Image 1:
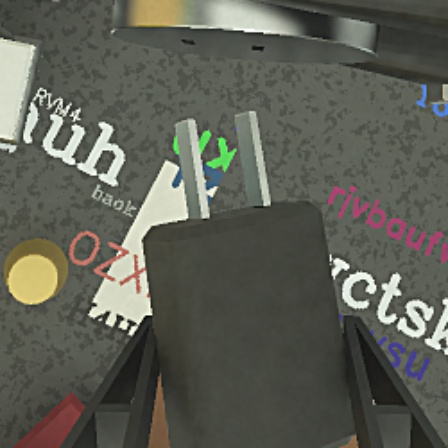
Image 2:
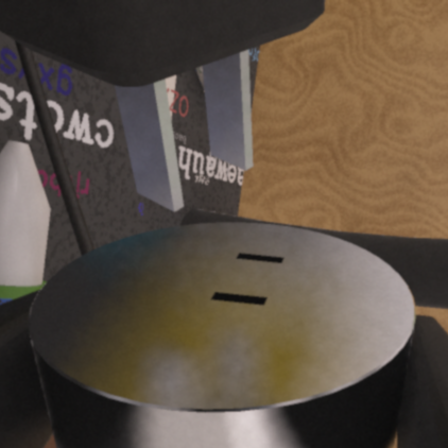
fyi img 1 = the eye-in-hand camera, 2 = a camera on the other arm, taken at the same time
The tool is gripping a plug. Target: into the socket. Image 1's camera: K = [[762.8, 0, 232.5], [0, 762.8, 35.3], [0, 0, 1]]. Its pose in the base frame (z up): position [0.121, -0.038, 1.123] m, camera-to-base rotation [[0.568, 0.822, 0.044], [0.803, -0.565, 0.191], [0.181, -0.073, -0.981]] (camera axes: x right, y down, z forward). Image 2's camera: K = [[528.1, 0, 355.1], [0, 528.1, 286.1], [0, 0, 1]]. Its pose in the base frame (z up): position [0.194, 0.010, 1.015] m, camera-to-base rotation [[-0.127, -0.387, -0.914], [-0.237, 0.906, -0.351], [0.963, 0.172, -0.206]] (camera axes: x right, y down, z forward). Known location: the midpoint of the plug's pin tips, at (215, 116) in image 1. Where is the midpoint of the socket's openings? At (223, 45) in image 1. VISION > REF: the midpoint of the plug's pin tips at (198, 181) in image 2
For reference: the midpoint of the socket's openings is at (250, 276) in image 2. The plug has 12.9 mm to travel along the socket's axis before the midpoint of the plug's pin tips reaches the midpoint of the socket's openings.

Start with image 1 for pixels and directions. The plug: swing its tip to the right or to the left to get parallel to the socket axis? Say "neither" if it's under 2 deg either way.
right
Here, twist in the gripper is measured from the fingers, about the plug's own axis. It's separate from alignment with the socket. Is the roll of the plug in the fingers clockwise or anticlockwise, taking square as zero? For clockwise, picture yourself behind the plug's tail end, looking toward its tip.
clockwise
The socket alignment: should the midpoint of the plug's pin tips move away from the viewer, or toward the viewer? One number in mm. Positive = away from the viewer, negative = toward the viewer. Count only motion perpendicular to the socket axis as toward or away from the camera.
-7
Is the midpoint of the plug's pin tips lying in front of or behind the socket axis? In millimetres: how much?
7 mm behind
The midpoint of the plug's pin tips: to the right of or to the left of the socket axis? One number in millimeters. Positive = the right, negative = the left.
0
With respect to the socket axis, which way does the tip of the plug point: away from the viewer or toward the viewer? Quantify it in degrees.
2 deg away
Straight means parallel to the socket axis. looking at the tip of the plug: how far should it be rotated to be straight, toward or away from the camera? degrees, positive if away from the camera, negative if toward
-2°
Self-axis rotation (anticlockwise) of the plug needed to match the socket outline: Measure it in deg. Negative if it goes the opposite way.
28
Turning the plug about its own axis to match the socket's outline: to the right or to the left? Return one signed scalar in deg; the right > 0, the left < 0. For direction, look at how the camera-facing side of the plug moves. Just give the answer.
-28
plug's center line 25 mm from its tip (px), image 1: (235, 250)
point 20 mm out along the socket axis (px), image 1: (212, 155)
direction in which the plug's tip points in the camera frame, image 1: [-0.16, -0.98, 0.15]
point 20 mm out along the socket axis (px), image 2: (249, 132)
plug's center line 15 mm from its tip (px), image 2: (184, 64)
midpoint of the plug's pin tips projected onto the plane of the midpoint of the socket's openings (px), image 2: (203, 269)
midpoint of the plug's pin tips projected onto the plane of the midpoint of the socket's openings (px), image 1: (221, 49)
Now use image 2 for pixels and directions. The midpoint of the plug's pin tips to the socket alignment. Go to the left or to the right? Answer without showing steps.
right
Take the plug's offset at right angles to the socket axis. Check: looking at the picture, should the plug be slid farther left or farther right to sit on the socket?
Farther right
